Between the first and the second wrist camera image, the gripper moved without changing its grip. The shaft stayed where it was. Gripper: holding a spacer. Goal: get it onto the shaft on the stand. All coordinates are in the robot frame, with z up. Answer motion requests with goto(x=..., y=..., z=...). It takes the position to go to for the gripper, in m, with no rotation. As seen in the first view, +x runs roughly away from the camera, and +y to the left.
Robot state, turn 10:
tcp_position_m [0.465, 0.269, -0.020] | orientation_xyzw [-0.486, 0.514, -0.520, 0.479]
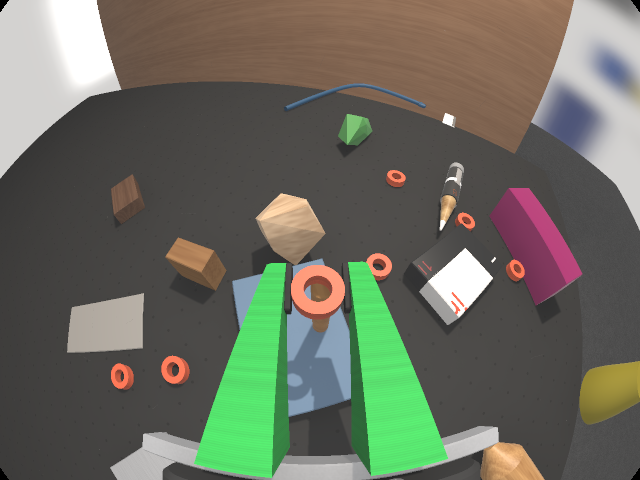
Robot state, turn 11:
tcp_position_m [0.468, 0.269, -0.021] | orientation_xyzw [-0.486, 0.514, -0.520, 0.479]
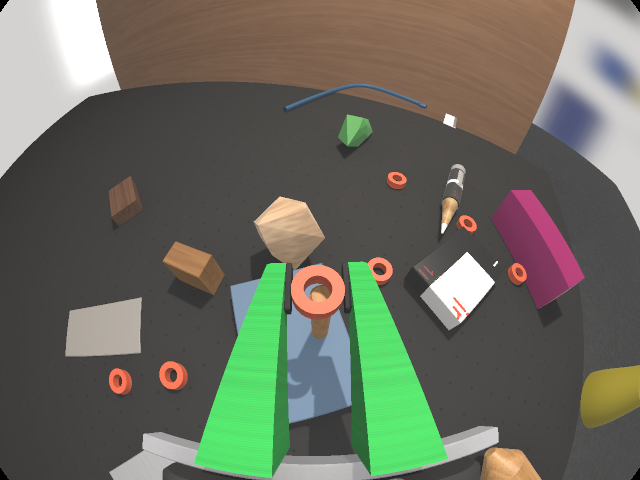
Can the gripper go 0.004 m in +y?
goto(x=0.468, y=0.273, z=-0.021)
